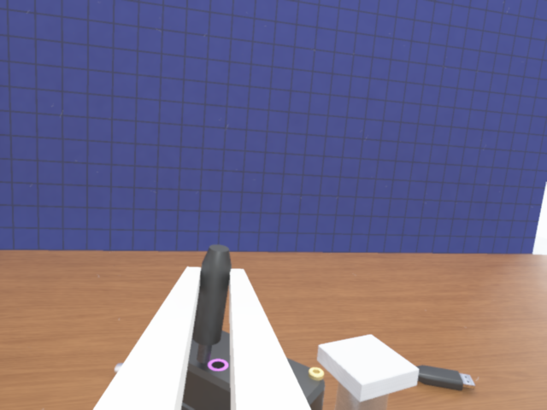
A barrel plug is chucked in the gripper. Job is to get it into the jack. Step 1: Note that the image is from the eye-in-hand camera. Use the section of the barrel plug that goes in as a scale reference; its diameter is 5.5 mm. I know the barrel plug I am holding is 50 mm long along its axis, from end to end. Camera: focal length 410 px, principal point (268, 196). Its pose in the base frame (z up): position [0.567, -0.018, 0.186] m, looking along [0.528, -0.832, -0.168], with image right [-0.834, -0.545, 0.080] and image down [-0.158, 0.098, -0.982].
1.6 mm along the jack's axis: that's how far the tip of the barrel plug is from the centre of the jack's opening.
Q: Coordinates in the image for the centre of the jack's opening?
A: (218, 364)
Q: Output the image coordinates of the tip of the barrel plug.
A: (203, 360)
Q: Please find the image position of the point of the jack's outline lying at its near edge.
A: (218, 369)
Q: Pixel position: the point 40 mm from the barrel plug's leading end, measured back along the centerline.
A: (215, 271)
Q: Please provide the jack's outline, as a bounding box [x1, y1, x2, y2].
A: [211, 361, 225, 369]
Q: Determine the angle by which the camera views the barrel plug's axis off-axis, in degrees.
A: 55 deg
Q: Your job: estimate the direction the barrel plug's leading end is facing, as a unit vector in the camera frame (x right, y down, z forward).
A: [-0.16, 0.96, 0.22]
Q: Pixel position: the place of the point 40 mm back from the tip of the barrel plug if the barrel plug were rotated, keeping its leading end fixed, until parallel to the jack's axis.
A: (208, 268)
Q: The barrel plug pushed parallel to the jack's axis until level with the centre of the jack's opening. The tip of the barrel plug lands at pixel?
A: (202, 364)
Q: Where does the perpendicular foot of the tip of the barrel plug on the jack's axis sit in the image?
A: (218, 361)
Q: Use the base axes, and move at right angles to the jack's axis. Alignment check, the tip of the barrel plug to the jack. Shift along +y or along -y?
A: -y
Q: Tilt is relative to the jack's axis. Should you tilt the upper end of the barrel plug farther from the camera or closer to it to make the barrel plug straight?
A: farther
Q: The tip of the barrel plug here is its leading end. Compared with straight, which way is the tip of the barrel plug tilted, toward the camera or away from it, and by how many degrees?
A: Away from the camera, 3°
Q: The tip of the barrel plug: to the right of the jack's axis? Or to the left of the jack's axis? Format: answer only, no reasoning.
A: Left
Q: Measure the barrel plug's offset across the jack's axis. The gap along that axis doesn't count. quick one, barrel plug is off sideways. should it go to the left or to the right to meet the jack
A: to the right
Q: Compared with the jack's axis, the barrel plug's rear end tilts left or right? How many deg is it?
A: Right, 4 deg
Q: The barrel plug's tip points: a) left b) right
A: a
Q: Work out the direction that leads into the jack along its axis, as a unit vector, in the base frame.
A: [0.00, 0.00, -1.00]
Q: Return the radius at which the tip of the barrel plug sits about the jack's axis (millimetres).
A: 6.3 mm
